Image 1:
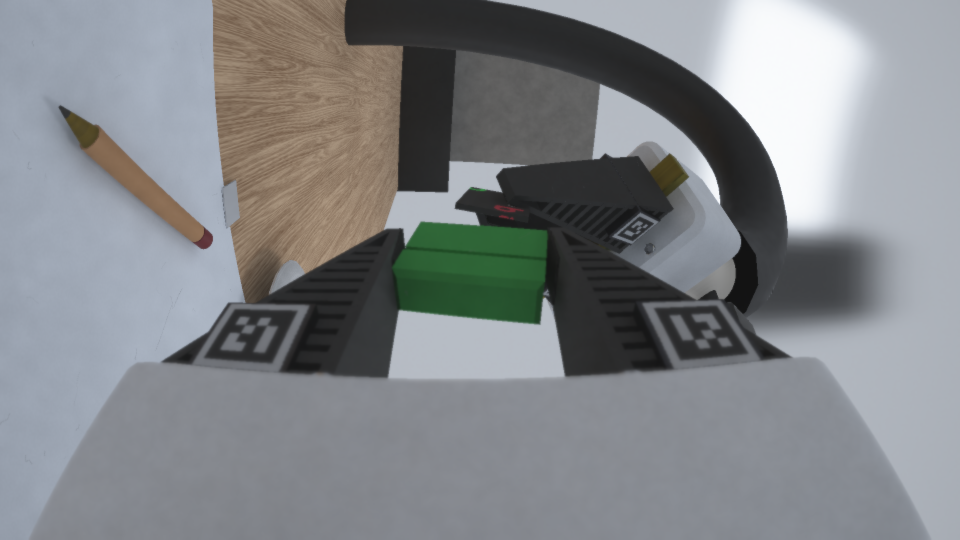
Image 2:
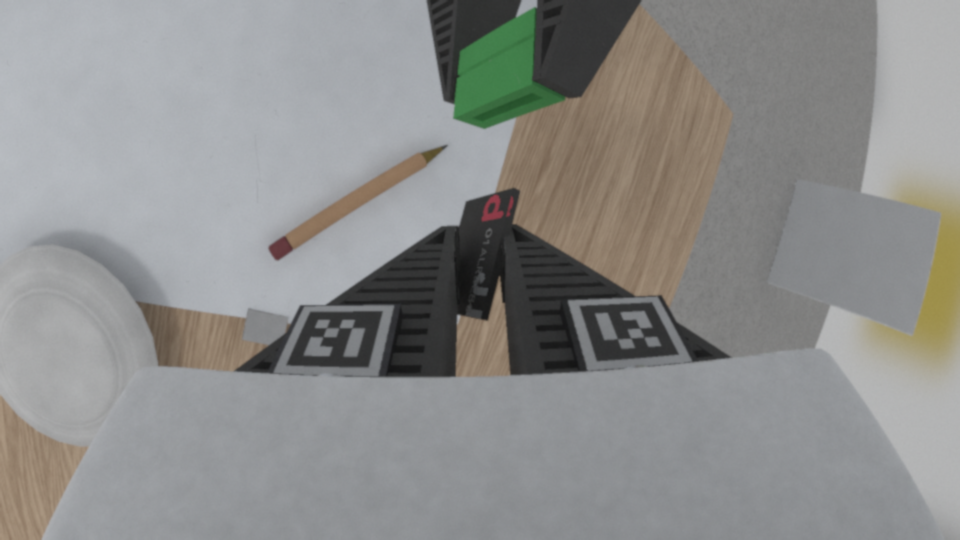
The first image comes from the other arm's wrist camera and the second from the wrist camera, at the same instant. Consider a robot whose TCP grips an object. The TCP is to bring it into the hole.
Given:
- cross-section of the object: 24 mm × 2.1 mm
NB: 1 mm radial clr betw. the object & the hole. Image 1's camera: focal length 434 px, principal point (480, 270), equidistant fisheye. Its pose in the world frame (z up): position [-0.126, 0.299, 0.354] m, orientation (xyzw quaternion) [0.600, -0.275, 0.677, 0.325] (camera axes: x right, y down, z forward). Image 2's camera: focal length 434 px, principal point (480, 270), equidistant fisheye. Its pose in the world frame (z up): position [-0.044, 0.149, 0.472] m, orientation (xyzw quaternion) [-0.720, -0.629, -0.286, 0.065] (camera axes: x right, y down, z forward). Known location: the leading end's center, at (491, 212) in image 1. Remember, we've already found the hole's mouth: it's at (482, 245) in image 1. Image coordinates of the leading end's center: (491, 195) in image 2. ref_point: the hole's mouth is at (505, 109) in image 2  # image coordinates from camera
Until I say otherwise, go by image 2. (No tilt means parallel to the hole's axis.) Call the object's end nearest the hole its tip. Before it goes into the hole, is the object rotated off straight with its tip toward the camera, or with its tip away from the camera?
It's rotated with its tip away from the camera.

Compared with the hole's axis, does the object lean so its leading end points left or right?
right

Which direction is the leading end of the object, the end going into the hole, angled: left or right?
right

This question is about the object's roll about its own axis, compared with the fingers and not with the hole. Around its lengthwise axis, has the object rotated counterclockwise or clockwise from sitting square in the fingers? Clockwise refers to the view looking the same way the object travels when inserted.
clockwise

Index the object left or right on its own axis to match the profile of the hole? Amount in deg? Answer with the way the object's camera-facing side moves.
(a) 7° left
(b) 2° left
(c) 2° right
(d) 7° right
d
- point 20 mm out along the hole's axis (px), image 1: (492, 214)
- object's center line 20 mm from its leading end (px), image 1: (497, 200)
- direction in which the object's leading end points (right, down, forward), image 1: [-0.14, 0.35, -0.93]
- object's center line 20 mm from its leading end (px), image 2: (471, 269)
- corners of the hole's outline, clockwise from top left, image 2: (471, 119), (532, 93), (543, 99), (482, 122)
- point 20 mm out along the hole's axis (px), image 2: (500, 178)
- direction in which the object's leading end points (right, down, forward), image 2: [0.25, -0.96, 0.14]
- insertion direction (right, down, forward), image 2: [0.08, -1.00, 0.03]
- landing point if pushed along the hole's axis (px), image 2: (497, 108)
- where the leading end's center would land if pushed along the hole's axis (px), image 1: (478, 250)

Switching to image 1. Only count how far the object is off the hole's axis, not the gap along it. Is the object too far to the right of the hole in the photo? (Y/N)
N

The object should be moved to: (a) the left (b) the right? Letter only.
b

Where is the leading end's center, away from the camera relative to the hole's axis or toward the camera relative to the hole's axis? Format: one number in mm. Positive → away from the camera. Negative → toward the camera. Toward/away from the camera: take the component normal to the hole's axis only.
2.0

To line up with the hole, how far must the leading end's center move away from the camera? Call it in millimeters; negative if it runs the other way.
-2.0
